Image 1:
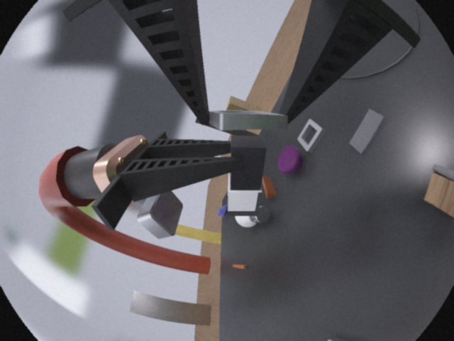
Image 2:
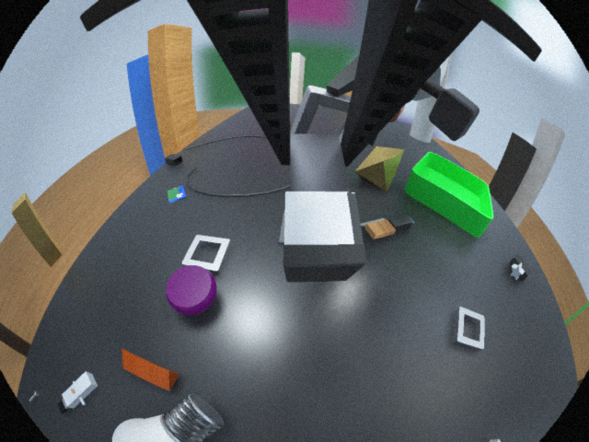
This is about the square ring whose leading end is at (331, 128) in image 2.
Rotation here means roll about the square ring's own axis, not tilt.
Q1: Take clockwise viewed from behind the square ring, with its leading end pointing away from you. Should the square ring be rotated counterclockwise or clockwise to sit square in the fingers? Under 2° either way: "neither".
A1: Clockwise
